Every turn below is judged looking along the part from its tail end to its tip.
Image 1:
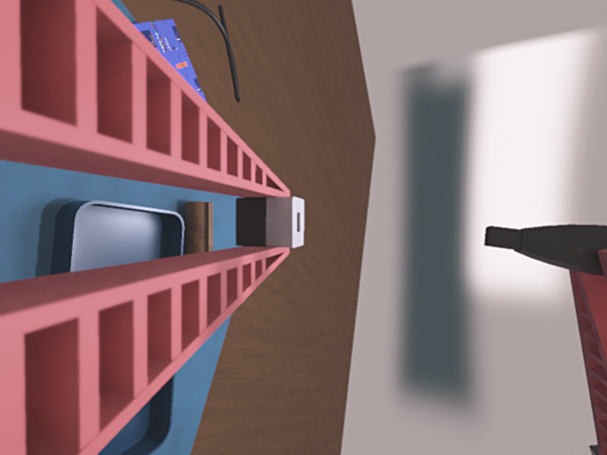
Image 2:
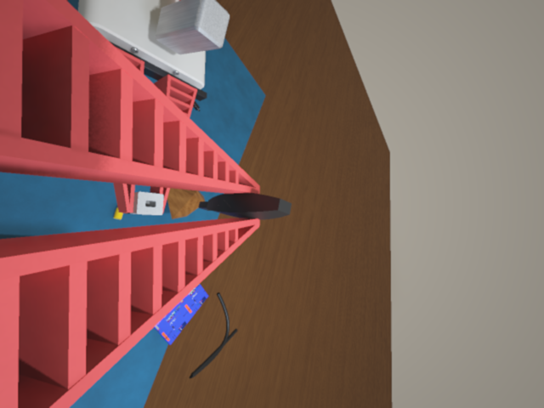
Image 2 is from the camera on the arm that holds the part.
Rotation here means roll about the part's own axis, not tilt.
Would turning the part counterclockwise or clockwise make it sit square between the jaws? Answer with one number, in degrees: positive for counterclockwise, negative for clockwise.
+15
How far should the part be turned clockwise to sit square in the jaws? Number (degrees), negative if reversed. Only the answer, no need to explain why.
-15
